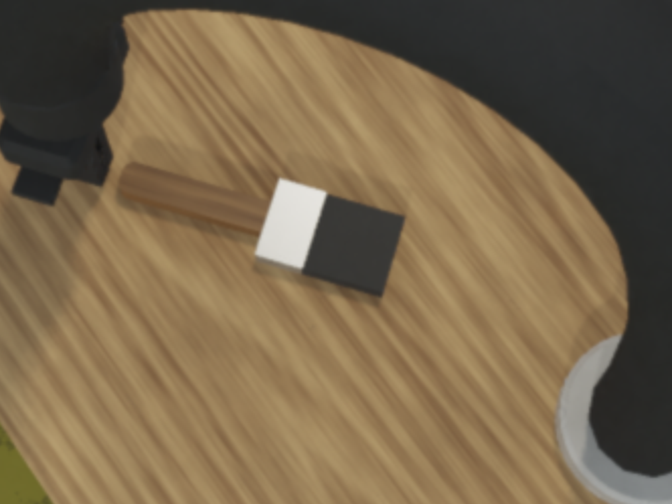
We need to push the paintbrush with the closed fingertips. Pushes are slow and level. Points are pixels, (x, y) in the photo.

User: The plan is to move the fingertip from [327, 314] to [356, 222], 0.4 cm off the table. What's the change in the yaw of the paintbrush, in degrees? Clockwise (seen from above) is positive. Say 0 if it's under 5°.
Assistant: -28
